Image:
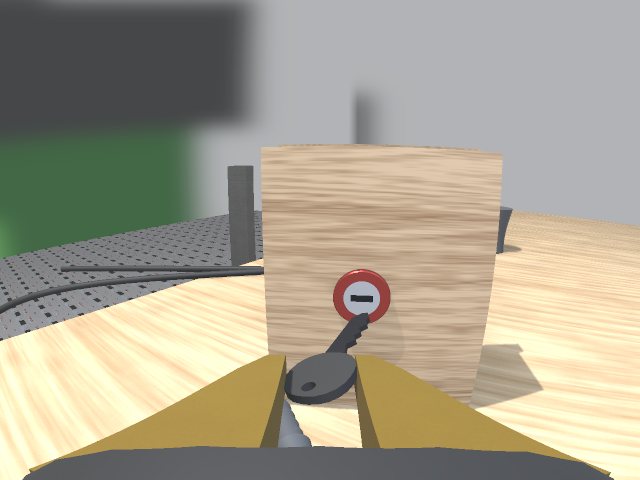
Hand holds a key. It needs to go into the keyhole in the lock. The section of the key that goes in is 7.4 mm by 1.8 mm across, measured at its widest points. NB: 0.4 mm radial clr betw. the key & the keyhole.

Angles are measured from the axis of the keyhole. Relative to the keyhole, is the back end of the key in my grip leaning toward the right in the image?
No
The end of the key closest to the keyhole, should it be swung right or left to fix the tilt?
It should be swung left.
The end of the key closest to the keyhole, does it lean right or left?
It leans right.
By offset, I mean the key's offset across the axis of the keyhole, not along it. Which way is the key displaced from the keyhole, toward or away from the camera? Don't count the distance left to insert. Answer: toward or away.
away
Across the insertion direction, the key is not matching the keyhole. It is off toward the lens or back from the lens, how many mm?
Back from the lens, 3 mm.
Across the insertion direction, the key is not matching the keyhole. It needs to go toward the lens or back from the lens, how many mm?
Toward the lens, 3 mm.
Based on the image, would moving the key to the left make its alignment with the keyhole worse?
No
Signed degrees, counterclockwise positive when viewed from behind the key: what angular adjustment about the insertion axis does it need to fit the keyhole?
-17
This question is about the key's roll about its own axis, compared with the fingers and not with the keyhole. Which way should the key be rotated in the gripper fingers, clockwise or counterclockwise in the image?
Clockwise
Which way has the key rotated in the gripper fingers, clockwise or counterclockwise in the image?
Counterclockwise
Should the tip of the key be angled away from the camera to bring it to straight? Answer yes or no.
yes
